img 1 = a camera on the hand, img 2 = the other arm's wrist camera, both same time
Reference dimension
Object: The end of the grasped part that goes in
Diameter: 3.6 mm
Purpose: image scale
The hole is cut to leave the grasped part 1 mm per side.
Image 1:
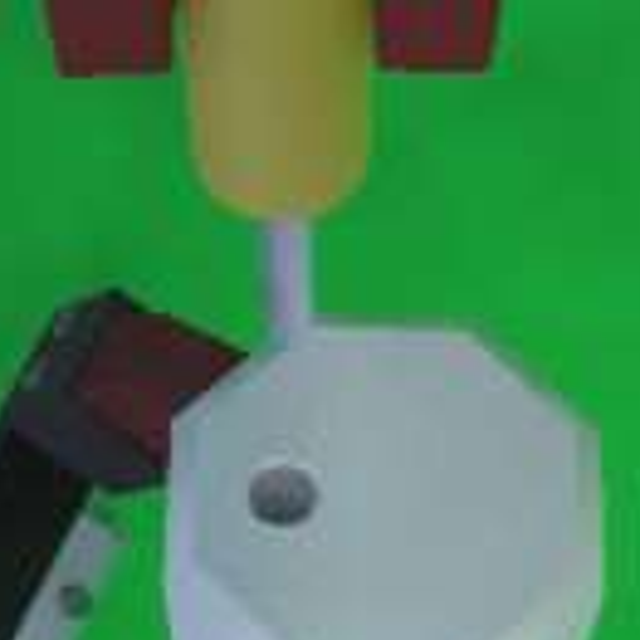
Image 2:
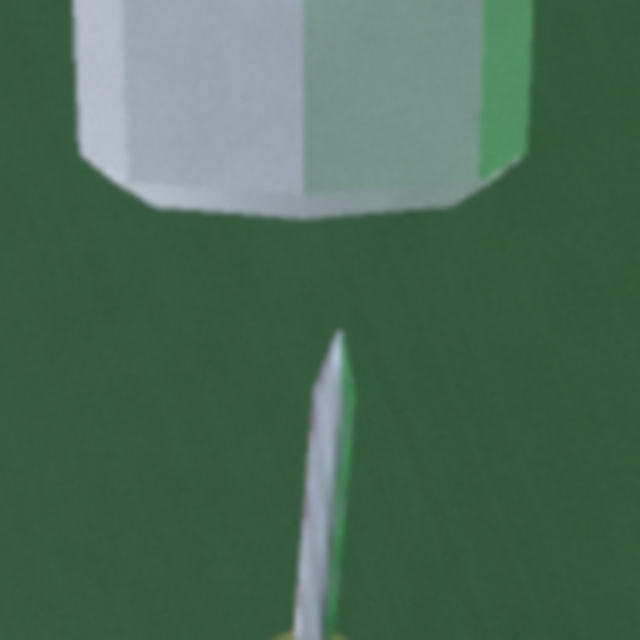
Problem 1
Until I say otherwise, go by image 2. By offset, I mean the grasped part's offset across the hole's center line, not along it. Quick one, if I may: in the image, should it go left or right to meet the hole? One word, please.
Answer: left
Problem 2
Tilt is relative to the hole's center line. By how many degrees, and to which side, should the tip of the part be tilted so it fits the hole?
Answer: 4° to the left
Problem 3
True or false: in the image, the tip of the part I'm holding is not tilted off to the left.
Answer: True
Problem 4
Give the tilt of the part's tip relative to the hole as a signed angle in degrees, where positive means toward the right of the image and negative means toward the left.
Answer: +4°
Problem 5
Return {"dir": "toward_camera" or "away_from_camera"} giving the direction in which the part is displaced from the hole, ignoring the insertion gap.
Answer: {"dir": "toward_camera"}
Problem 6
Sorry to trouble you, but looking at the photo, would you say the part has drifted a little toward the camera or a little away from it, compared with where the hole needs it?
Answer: toward
